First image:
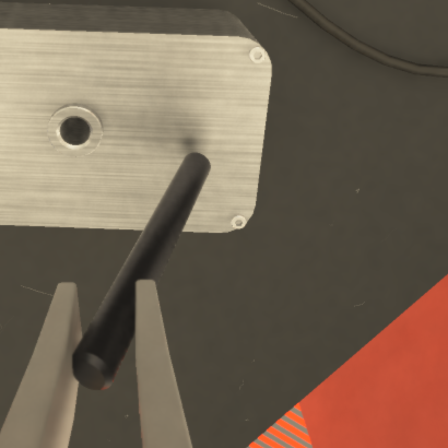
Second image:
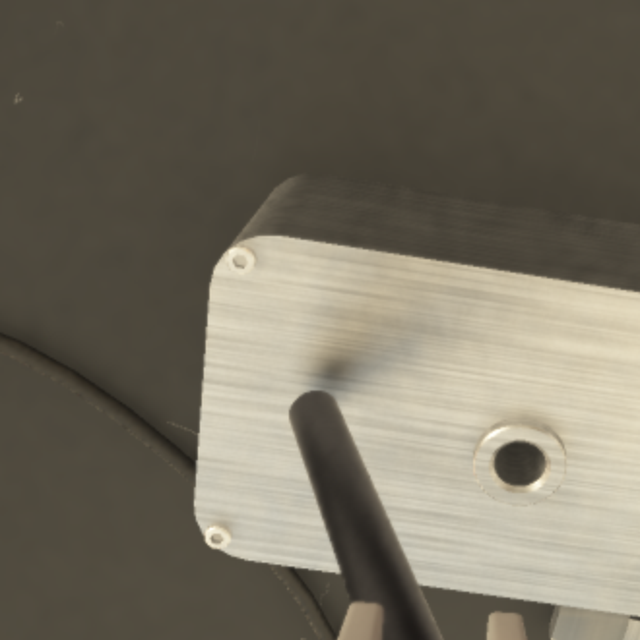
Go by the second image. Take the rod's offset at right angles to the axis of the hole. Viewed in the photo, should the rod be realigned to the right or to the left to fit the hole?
Right
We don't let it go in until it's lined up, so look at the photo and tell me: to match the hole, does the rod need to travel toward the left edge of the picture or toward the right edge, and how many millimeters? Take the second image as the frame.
Toward the right edge, 40.6 mm
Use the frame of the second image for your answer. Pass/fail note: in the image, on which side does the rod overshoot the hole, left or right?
Left
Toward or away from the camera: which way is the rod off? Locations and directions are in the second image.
Toward the camera
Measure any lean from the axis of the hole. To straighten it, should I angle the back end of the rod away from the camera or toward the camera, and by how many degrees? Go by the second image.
Away from the camera, 3 degrees
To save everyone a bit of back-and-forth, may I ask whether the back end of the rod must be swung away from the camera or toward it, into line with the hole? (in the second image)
Away
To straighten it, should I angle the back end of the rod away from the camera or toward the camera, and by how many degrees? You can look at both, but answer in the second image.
Away from the camera, 3 degrees
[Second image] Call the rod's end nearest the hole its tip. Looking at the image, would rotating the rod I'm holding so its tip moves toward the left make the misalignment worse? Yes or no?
Yes
